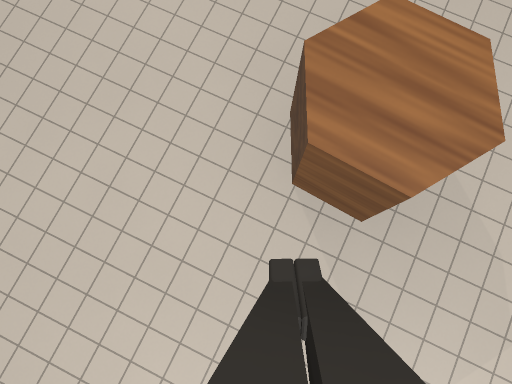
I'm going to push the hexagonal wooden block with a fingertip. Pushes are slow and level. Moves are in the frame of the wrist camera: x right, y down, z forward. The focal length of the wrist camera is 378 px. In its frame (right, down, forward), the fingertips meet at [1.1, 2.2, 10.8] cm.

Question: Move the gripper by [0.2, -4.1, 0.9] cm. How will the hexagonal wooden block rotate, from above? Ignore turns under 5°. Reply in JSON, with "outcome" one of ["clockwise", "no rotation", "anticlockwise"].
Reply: {"outcome": "clockwise"}
